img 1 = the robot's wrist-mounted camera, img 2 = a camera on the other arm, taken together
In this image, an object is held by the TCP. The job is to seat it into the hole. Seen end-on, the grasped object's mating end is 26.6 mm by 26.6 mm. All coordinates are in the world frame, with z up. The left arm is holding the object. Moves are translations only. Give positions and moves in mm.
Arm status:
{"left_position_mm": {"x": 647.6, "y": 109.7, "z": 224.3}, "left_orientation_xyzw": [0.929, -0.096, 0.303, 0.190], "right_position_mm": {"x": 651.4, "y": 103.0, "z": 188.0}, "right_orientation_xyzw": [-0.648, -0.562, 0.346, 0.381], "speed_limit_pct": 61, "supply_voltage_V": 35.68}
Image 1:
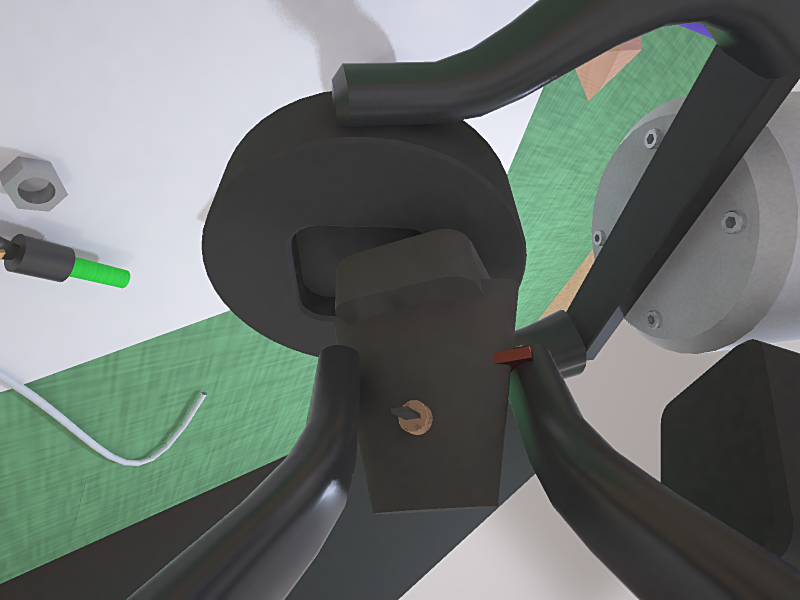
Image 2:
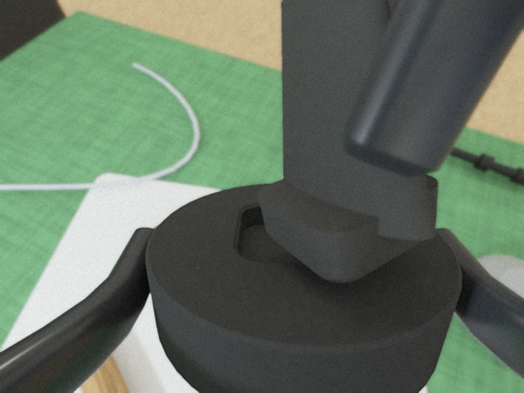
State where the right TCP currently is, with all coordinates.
{"x": 651.4, "y": 103.0, "z": 188.0}
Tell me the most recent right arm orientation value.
[-0.648, -0.562, 0.346, 0.381]
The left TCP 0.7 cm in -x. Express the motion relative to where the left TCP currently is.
{"x": -7.0, "y": 0.0, "z": 0.0}
